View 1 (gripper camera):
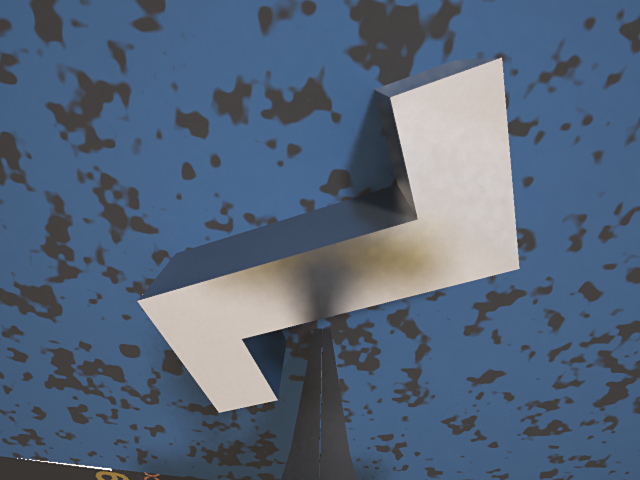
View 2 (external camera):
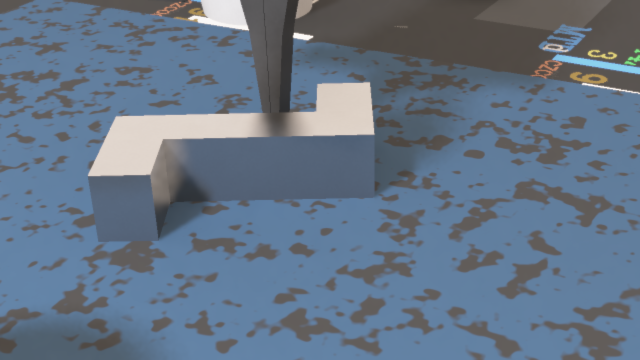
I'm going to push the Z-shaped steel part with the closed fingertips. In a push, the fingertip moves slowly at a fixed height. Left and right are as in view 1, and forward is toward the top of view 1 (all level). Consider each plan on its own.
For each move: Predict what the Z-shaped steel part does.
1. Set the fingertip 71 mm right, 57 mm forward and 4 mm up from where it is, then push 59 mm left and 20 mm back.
It slides along with almost no turn.
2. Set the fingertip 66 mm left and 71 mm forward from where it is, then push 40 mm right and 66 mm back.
It slides, and turns counterclockwise by about 30° (seen from above).
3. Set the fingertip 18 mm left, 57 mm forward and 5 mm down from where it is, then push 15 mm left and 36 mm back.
It slides, and turns counterclockwise by about 15° (seen from above).
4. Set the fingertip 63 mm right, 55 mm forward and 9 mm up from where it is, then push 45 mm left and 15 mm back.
It slides along with almost no turn.
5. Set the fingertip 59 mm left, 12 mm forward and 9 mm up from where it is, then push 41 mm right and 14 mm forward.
It slides along with almost no turn.
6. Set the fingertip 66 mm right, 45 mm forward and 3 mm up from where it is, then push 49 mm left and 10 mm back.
It slides along with almost no turn.
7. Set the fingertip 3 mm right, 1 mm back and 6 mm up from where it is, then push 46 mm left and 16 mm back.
It slides, and turns clockwise by about 25° (seen from above).
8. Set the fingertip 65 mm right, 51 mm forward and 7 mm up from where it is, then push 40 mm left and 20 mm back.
It slides, and turns clockwise by about 10° (seen from above).
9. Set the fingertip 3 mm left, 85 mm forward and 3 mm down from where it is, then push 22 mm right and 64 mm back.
It slides, and turns clockwise by about 35° (seen from above).
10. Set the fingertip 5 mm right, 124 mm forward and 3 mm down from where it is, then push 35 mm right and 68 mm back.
It slides, and turns clockwise by about 25° (seen from above).
